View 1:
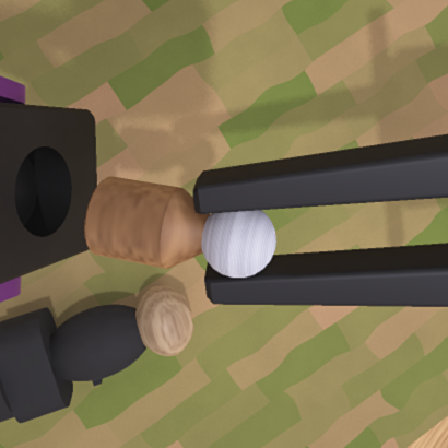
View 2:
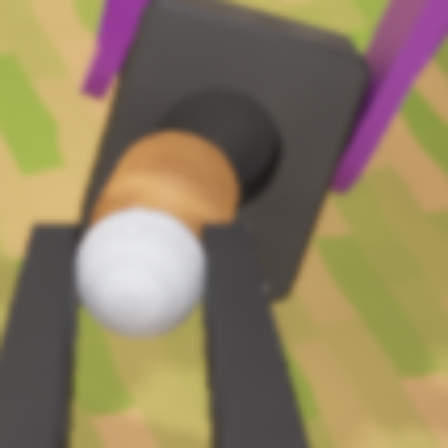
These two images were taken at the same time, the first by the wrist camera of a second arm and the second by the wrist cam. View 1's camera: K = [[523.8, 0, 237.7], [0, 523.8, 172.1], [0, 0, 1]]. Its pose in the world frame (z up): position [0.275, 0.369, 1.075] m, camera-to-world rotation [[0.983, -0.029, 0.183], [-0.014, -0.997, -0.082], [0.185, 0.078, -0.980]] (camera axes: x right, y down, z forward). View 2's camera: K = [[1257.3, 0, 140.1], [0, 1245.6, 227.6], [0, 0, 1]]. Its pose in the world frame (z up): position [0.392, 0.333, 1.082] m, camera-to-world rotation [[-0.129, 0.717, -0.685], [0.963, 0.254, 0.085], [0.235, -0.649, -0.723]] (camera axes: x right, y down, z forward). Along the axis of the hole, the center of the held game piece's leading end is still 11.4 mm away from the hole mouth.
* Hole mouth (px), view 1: [45, 191]
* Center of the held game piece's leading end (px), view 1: [103, 215]
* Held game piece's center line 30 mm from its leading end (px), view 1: [238, 239]
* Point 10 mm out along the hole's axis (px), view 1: [87, 192]
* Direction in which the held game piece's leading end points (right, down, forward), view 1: [-0.97, -0.15, 0.21]
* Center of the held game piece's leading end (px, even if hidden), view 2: [175, 190]
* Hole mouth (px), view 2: [216, 151]
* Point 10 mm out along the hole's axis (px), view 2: [219, 172]
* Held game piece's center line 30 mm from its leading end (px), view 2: [140, 274]
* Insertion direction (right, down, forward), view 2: [0.01, -0.35, 0.94]
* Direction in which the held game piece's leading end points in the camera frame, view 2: [0.16, -0.36, 0.92]
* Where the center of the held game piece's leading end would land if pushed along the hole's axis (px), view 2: [174, 165]
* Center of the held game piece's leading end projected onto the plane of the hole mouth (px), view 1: [57, 213]

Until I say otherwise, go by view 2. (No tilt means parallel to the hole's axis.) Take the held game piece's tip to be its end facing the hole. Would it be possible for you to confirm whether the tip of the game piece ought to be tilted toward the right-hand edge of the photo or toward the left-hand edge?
It ought to be tilted toward the left-hand edge.

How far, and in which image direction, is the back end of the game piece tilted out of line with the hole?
9° to the left

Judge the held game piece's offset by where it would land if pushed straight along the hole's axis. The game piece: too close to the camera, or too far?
Too far

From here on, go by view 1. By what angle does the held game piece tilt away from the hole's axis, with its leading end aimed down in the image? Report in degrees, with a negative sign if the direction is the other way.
-8

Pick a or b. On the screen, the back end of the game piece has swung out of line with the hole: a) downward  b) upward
a
